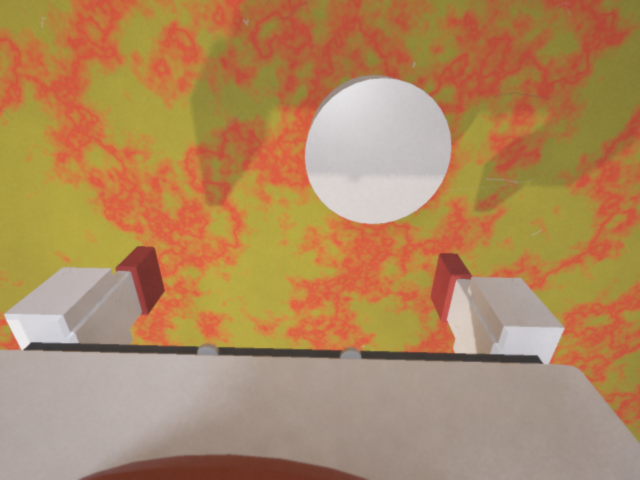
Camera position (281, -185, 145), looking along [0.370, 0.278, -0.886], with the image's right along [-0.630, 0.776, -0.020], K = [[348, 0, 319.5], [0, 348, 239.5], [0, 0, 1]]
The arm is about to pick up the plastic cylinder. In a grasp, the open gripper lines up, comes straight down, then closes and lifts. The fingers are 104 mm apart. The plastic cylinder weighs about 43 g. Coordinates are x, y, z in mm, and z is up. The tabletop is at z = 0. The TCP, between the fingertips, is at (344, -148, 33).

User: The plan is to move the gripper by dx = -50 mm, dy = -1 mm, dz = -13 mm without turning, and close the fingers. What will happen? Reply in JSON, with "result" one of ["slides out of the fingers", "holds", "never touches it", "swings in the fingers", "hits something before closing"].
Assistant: {"result": "holds"}

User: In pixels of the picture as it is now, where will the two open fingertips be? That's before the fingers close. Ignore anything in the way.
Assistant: (237, 157) and (527, 162)

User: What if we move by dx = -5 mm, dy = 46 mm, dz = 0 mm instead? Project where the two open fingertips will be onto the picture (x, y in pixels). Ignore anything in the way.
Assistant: (266, 322) and (519, 329)
